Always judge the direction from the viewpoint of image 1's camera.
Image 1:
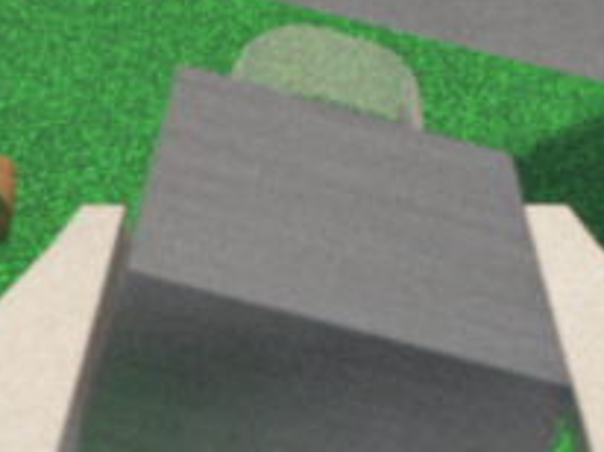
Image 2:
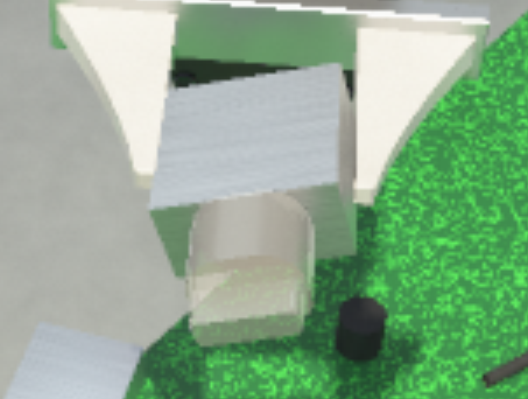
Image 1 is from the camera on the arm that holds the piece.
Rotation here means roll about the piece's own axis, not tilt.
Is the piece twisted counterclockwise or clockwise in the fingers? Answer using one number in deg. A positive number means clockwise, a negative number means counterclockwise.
17
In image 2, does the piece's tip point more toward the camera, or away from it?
Toward
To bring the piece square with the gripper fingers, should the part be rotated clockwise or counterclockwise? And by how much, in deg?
Counterclockwise, 17 degrees
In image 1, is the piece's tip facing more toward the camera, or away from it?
Away
